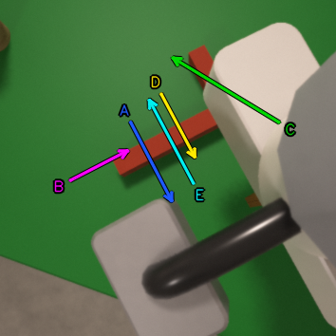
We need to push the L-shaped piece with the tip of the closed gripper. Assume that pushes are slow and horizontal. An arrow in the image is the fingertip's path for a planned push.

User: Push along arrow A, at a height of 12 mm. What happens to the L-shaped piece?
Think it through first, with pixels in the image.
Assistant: The push goes from (130, 122) to (171, 200).
In the image, it goes mostly down.
The center of mass is at (187, 119).
The push's line passes left of the center of mass.
Pushing down, left of the center of mass, turns it counterclockwise.
Answer: It slides, and turns counterclockwise by about 40° (seen from above).
